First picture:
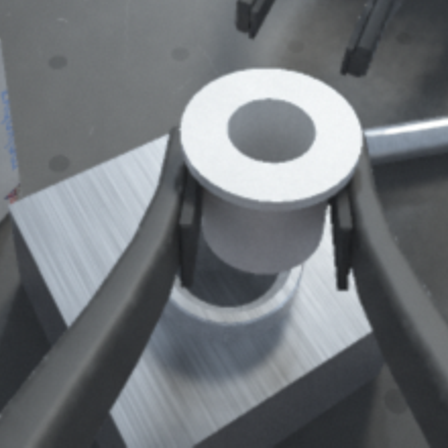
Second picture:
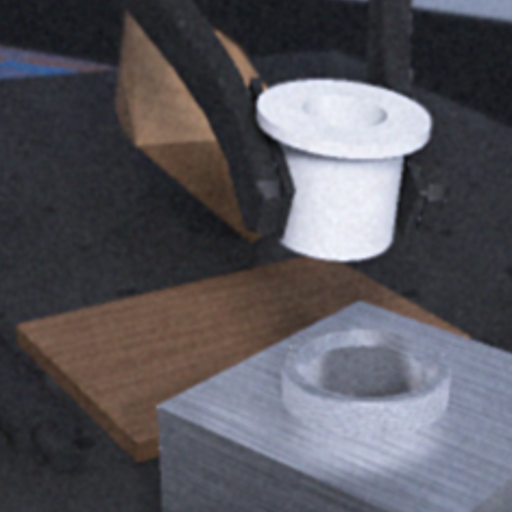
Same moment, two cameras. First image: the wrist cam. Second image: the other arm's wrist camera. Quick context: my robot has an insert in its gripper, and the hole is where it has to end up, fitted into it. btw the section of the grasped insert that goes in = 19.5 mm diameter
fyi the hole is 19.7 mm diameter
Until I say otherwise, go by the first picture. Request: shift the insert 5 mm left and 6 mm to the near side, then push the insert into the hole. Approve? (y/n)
No. That move goes the wrong way. Swing the insert's back end 3° right and 6° to the near side, pivoting on its leading end. Move the insert 5 mm left and 6 mm to the far side. Then guide it straight in.
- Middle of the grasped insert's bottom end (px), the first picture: (263, 221)
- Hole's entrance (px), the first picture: (228, 249)
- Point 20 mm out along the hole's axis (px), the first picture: (237, 185)
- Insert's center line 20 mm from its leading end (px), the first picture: (271, 131)
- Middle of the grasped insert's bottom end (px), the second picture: (331, 230)
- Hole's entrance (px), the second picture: (366, 361)
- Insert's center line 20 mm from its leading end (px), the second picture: (344, 113)
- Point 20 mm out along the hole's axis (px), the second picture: (371, 249)
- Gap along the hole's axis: 21 mm
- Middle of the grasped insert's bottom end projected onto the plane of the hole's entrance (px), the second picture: (329, 346)
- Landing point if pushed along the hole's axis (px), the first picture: (251, 287)
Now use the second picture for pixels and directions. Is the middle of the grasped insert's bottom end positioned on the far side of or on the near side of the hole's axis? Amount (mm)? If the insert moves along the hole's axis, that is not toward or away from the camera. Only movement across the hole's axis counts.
Far side, 5 mm
